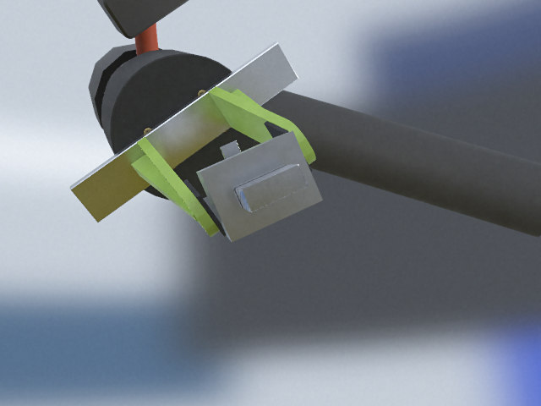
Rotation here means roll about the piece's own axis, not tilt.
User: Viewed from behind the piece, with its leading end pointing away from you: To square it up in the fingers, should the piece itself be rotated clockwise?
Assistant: Yes
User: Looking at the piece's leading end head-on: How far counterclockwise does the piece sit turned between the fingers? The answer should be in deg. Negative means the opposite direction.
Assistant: -11.9
